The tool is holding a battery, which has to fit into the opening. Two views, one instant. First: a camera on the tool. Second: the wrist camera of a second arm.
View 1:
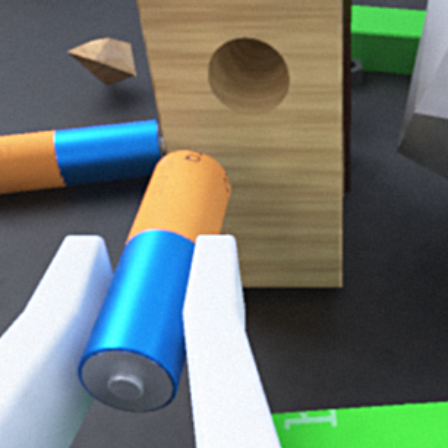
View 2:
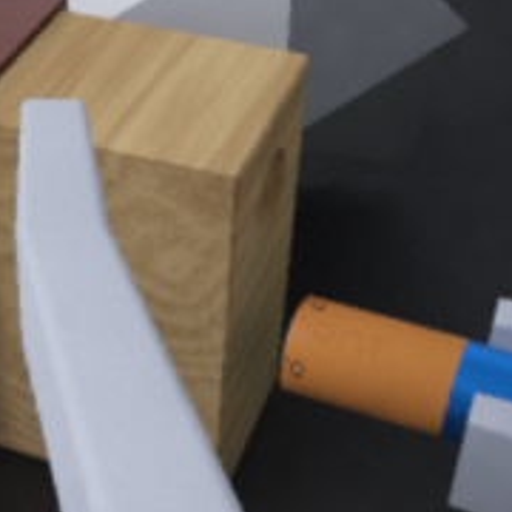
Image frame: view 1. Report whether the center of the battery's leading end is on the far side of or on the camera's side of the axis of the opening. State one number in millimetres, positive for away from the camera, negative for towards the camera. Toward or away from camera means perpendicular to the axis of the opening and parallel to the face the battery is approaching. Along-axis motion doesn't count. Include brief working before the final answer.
View 1: tip at (193, 182), opening at (248, 77)
View 2: tip at (295, 342), opening at (270, 196)
Let g be the gap along the axis, d the offset away from view 1's camera, and s the offset to the right in view 1
s ≈ -5.8 mm
In view 1 it looks 20.7 mm out along the axis: 0.47 g + 0.88 d + 0.04 s = 20.7
In view 2 it looks 8.4 mm out along the axis: 0.98 g + 0.06 d + 0.19 s = 8.4
Solving: g = 8.5 mm, d = 19.2 mm
Answer: +19.2
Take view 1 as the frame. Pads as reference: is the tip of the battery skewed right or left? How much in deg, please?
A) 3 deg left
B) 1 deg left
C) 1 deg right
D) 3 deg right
D
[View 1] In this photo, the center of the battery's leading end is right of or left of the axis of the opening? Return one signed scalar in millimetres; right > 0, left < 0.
-5.8
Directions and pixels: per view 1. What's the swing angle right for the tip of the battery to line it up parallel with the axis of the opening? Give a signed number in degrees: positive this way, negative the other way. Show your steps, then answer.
Tip at (193, 182)
50 mm back along its center line: (127, 382)
If it were straight, that would be at (143, 384)
The difference has a component of 16.5 px left
At about 7.2 px/mm, that's 16.5 / 7.2 = 2.3 mm
Its tail end leans asin(2.3 / 50) = 3° that way, so its tip points right
Answer: -3
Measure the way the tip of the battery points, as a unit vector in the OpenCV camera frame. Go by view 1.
[0.06, -0.72, 0.69]
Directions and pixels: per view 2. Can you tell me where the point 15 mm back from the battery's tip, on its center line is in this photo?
(394, 371)
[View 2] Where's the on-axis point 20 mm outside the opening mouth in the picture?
(405, 227)
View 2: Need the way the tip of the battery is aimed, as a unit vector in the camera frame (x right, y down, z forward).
[-0.90, -0.26, 0.35]
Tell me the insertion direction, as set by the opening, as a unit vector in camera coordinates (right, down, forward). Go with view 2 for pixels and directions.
[-0.92, -0.24, 0.32]
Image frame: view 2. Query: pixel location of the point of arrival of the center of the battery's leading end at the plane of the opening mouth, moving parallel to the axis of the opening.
(240, 328)
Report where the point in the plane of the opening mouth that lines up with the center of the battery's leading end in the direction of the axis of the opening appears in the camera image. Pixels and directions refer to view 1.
(199, 157)
